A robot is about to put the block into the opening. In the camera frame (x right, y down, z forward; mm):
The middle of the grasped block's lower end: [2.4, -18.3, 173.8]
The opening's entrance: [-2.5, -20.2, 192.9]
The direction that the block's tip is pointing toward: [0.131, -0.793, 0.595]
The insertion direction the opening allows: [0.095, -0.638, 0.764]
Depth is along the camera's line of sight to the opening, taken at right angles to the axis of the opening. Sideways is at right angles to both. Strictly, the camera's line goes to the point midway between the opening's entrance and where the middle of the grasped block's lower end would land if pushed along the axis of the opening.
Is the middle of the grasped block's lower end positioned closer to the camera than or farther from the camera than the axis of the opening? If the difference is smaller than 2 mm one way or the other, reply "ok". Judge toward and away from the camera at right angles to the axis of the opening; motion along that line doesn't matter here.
Closer
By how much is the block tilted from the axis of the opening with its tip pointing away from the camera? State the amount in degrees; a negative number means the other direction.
-13
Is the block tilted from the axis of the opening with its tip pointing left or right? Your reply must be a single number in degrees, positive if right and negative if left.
0
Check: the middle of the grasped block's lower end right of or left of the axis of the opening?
Right
